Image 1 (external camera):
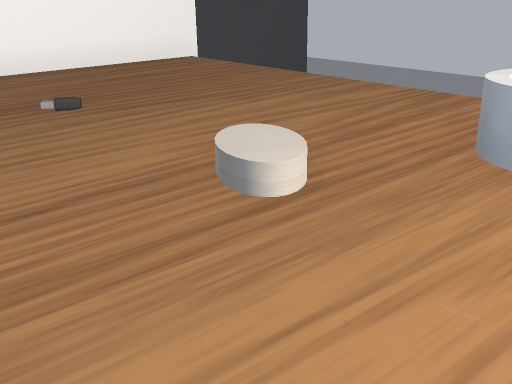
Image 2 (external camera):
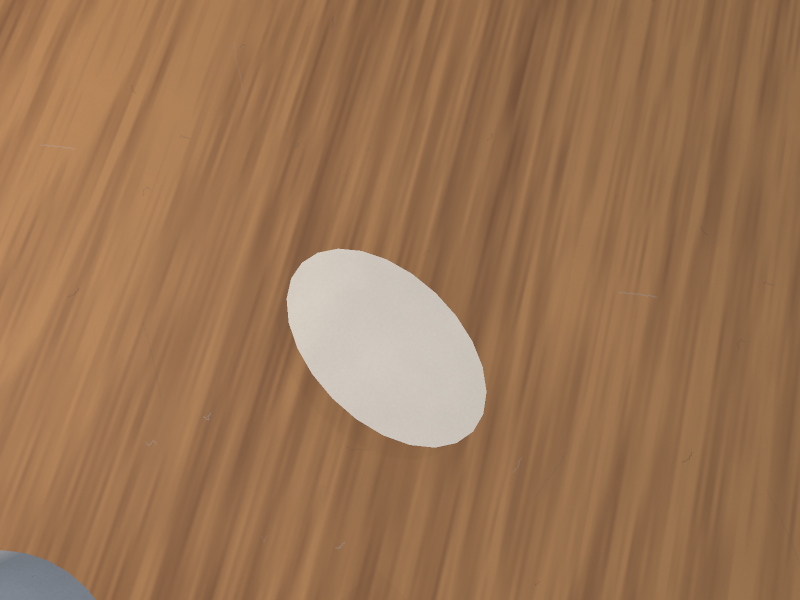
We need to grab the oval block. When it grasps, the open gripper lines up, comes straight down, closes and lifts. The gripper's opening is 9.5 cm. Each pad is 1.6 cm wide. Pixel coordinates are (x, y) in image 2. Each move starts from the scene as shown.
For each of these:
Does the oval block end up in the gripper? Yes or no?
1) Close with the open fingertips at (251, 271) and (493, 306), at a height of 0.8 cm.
No
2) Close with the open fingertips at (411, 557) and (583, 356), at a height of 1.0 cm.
No
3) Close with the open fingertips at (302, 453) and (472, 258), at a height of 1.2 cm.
Yes
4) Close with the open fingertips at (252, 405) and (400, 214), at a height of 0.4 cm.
Yes
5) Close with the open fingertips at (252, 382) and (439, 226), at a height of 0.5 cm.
Yes
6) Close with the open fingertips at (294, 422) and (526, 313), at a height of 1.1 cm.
Yes
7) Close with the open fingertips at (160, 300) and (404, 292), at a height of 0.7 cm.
No
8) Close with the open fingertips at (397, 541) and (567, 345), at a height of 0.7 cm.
No
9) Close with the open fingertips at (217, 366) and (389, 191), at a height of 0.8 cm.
No
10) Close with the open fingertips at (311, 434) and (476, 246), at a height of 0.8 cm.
Yes
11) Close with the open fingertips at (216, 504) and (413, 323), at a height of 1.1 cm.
No
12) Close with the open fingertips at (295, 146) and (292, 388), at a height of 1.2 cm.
No
